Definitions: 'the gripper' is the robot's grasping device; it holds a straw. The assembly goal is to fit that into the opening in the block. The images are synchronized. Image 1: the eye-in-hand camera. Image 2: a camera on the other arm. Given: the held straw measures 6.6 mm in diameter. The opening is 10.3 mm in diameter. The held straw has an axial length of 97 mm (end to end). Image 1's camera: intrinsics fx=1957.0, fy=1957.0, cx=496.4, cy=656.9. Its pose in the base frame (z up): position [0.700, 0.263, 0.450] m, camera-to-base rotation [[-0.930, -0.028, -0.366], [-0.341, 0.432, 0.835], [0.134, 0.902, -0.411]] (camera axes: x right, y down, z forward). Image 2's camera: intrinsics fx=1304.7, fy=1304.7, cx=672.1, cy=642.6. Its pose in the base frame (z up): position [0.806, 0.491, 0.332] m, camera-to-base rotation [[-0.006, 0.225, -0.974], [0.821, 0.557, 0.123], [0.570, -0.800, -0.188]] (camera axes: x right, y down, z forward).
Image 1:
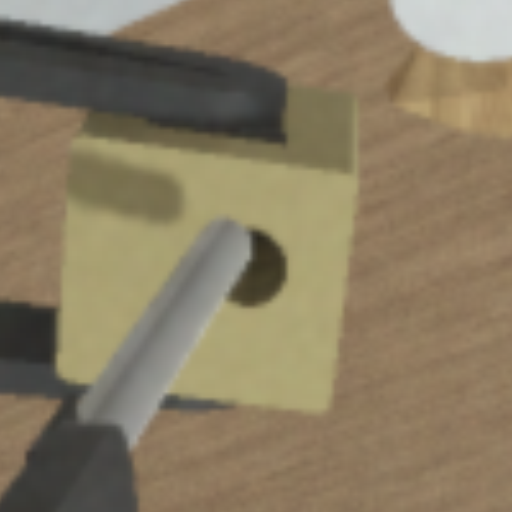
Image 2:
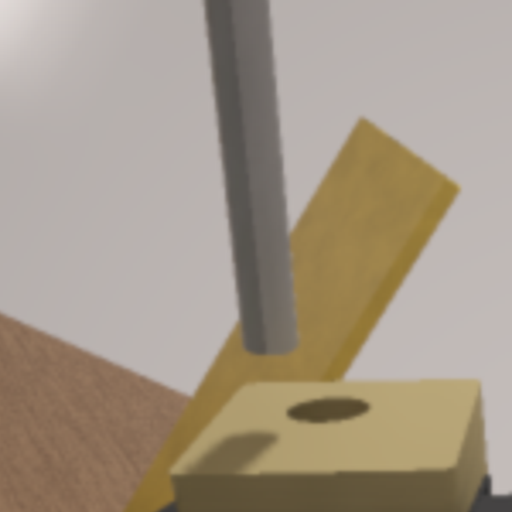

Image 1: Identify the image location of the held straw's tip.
(225, 244)
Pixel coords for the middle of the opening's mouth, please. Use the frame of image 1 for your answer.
(247, 267)
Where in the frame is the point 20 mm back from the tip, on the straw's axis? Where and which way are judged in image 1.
(185, 305)
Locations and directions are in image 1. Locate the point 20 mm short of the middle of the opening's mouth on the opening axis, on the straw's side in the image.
(237, 316)
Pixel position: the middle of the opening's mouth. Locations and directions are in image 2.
(328, 409)
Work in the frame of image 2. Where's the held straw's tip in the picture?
(270, 344)
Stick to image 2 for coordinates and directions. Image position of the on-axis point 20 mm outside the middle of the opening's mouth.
(306, 246)
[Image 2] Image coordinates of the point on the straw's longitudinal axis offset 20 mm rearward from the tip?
(253, 176)
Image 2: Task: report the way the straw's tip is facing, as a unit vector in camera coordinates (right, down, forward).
[-0.09, 0.80, 0.59]
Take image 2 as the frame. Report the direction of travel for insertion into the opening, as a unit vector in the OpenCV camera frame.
[0.01, 0.89, 0.46]
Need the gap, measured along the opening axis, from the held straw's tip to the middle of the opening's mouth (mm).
9 mm
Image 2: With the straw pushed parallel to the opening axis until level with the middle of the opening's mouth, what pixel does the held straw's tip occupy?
(281, 417)
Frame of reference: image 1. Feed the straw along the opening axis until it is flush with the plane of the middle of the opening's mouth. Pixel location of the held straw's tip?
(230, 223)
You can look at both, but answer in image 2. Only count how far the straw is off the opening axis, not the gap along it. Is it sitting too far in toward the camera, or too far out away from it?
Too far in toward the camera
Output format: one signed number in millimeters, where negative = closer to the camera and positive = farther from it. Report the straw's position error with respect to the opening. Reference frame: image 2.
-1
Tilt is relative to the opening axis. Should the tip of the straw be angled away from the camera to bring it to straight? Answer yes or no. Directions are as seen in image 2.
no
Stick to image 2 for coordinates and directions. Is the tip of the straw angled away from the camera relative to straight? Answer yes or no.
yes
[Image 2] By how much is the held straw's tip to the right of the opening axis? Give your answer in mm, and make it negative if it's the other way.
-6
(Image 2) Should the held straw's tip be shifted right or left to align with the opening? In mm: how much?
Right, 6 mm
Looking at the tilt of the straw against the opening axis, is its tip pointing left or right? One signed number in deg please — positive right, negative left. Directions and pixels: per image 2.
-3
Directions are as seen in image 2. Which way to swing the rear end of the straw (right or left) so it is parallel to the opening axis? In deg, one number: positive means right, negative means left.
-3
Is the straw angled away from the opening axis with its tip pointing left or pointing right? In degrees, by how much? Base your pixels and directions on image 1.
Right, 8°
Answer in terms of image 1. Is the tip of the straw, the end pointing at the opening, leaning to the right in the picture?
Yes
